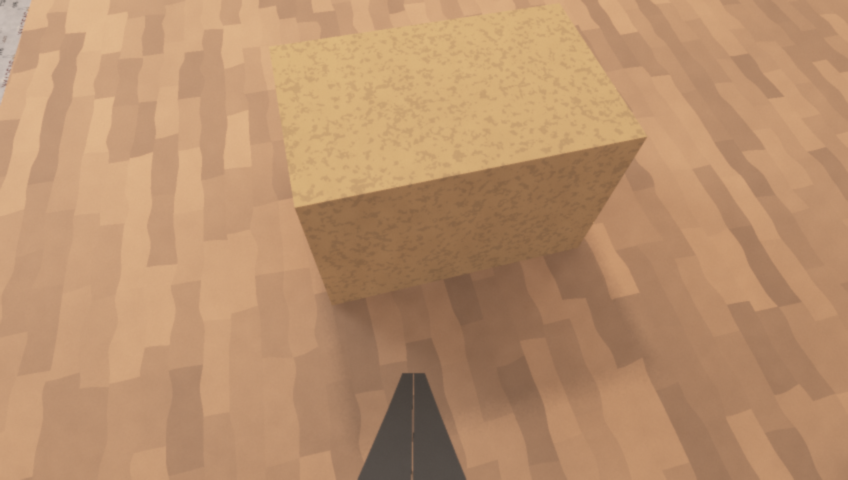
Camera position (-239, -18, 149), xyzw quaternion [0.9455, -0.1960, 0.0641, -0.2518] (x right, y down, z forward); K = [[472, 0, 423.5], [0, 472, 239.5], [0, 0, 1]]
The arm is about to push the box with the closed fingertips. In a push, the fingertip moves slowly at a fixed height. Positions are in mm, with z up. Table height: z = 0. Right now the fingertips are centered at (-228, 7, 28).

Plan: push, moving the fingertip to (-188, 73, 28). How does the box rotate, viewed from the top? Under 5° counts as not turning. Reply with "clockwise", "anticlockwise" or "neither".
neither
